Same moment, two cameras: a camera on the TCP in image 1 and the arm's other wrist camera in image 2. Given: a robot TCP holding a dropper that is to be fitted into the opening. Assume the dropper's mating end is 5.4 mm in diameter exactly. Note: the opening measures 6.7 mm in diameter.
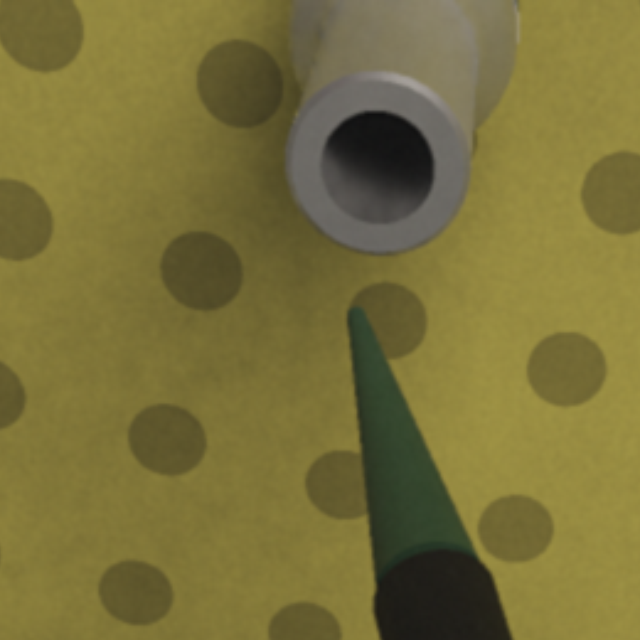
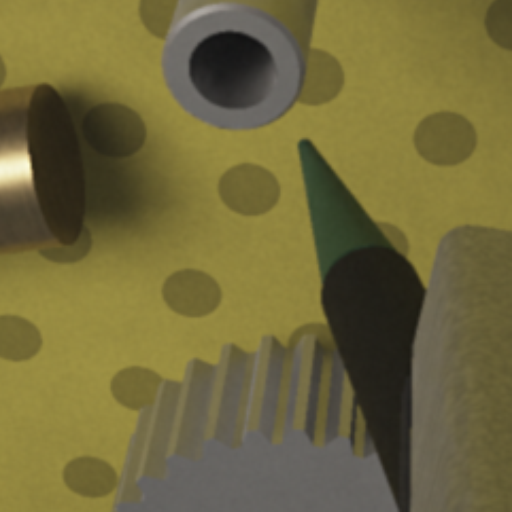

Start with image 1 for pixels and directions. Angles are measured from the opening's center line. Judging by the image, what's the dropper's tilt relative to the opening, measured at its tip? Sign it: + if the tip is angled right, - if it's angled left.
-14°

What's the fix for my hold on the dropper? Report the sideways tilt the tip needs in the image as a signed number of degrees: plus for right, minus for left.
14°

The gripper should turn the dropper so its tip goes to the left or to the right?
So the tip goes to the right.

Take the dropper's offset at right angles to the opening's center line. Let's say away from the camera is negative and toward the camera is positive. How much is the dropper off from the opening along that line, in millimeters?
-6 mm

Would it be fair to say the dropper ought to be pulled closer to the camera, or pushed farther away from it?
pulled

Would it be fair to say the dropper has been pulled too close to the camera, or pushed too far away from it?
pushed

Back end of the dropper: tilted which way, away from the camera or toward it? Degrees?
Away from the camera, 9°

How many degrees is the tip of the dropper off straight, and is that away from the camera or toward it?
9°, toward the camera
